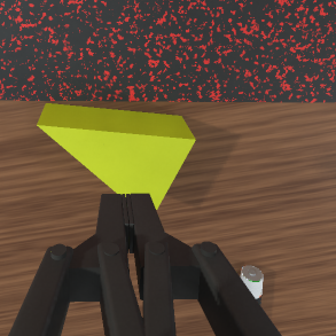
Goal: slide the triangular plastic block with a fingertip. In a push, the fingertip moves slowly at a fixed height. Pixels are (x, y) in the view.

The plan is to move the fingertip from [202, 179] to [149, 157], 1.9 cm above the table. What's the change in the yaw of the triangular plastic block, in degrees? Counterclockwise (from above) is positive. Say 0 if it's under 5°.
0
